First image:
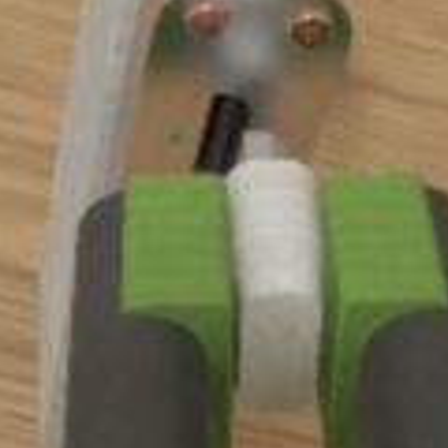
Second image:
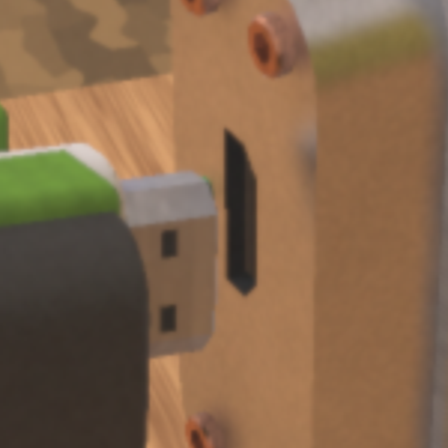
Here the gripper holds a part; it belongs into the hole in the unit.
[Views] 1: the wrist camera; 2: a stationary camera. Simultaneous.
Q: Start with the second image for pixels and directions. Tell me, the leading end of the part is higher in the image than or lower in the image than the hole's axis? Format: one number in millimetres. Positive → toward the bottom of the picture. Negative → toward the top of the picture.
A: +2.6
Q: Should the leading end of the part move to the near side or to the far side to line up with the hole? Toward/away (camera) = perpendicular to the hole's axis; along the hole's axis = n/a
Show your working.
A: The second image: tip at (205, 264), hole at (240, 218)
The first image: tip at (263, 179), hole at (222, 139)
Let g be the gap along the axis, d the offset away from the second image's camera, and s the offset downward in the second image
s ≈ 2.6 mm
In the second image it looks 3.8 mm out along the axis: 0.9 g + 0.43 d = 3.8
In the first image it looks 4.1 mm across the axis (right is positive): -0.93 d + 0.37 s = 4.1
Solving: g = 5.8 mm, d = -3.4 mm
=> far side
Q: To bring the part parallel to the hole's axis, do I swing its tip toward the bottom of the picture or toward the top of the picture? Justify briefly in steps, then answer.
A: Tip at (205, 264)
10 mm back along its center line: (88, 281)
If it were straight, that would be at (92, 301)
The difference has a component of 20.2 px toward the top of the picture
At about 13.15 px/mm, that's 20.2 / 13.15 = 1.5 mm
Its tail end leans asin(1.5 / 10) = 9° that way, so its tip points toward the bottom of the picture
=> up
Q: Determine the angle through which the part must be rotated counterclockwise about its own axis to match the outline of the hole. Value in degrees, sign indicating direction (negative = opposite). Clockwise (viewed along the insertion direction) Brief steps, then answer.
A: Across its tip, its midline runs from (202, 347) to (207, 179)
Matched to the hole, that would run from (195, 340) to (214, 185)
So it's rolled about 11° counterclockwise
=> -11
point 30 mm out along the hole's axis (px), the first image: (245, 354)
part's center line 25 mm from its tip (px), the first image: (277, 339)
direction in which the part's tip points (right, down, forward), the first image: [-0.03, -0.63, 0.78]
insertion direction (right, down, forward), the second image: [0.84, -0.34, 0.42]
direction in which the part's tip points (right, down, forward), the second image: [0.87, -0.19, 0.46]
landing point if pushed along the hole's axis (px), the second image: (268, 243)
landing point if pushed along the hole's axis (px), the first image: (258, 142)
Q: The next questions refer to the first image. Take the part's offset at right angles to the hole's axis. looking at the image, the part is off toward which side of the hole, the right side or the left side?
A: the right side
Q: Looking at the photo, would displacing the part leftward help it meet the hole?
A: Yes
